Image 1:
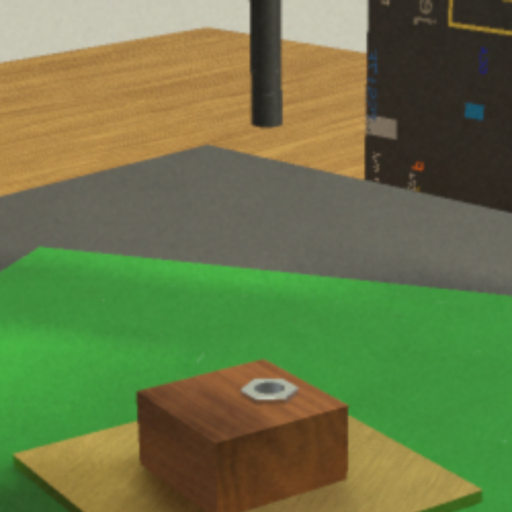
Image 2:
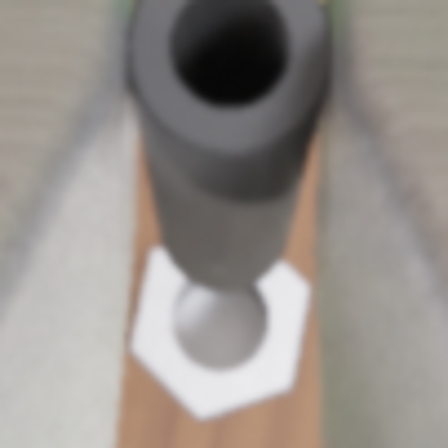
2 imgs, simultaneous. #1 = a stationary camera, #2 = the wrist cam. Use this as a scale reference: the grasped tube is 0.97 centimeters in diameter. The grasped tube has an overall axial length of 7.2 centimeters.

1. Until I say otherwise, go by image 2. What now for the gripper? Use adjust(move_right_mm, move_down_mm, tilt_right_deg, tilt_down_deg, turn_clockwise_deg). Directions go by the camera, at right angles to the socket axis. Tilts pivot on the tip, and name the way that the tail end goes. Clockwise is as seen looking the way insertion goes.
adjust(-0.1, 0.1, 0, 0, 0)
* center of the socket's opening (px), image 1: x=269, y=387
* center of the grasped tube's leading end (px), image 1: x=266, y=124
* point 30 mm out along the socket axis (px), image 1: x=268, y=303
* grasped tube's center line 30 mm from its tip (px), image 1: x=265, y=23
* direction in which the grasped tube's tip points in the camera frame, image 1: [-0.01, 0.89, 0.45]
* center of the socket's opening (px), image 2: x=220, y=318
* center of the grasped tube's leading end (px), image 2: x=224, y=220
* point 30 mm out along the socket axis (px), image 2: x=221, y=293
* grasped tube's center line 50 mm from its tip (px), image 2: x=227, y=116
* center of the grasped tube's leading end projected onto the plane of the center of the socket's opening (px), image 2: x=221, y=317
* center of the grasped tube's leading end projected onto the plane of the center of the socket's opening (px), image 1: x=269, y=387
